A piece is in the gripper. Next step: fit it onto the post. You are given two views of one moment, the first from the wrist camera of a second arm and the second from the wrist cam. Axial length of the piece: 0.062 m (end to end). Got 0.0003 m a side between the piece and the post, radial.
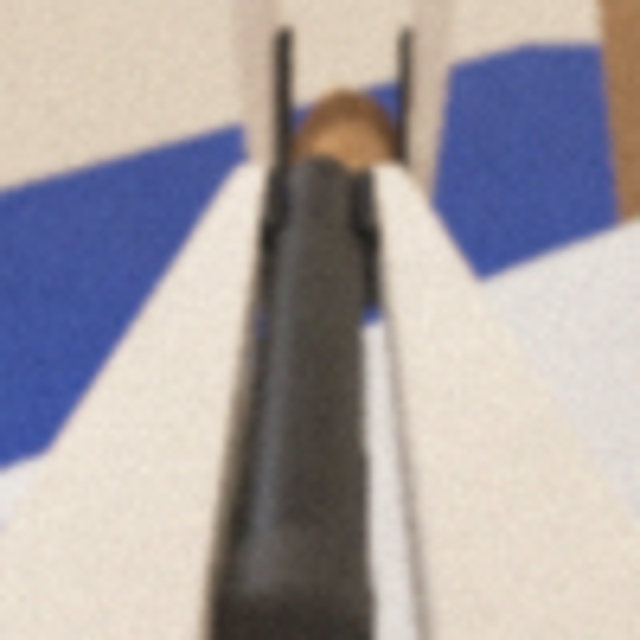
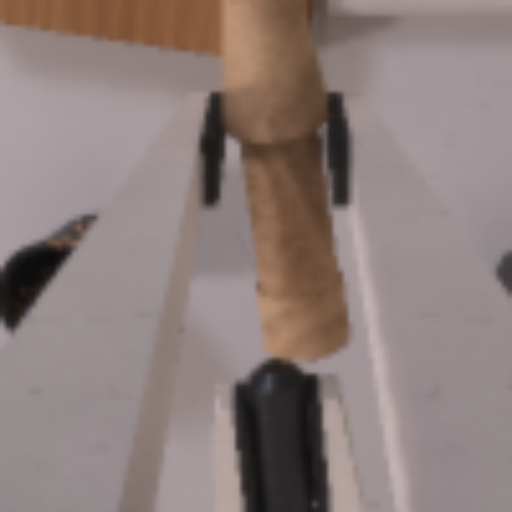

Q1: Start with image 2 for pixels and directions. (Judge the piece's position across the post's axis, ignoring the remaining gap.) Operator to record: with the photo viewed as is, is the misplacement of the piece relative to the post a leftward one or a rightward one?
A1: Rightward
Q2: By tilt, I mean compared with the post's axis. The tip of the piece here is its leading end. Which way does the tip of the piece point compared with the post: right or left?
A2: Right
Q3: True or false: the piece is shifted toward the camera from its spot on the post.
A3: False
